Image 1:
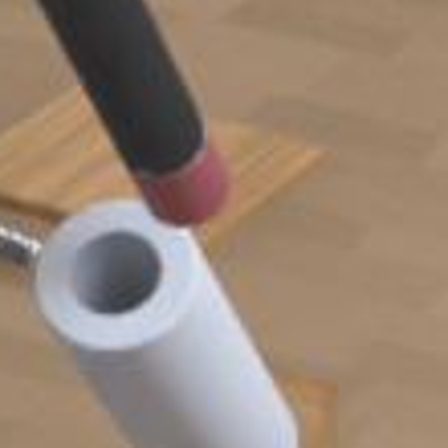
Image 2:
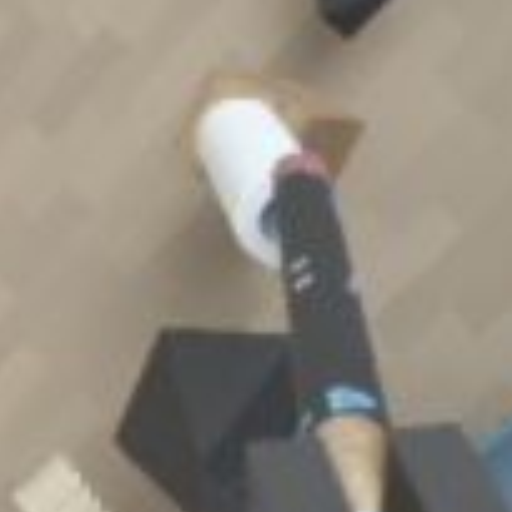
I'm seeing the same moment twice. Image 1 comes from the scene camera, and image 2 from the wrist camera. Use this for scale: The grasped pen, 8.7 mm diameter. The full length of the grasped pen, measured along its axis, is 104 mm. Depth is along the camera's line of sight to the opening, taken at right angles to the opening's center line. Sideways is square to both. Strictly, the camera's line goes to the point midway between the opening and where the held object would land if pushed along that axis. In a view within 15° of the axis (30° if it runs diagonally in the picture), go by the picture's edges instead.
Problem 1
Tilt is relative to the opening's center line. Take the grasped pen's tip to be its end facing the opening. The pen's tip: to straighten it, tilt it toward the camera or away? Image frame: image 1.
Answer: Away, by 7.7°.
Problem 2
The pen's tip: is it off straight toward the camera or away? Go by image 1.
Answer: Toward, by 7.7°.
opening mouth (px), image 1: [115, 273]
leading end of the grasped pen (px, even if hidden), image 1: [190, 195]
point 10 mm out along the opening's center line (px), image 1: [90, 232]
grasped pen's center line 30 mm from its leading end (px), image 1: [102, 21]
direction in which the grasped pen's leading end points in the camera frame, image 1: [0.07, 0.50, 0.86]
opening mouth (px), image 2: [287, 220]
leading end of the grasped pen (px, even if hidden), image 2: [298, 176]
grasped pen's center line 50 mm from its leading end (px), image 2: [322, 301]
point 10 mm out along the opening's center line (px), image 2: [299, 240]
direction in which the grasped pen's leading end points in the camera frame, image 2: [0.13, -0.46, 0.88]
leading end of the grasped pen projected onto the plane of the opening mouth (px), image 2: [286, 158]
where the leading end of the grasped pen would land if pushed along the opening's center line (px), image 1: [212, 236]
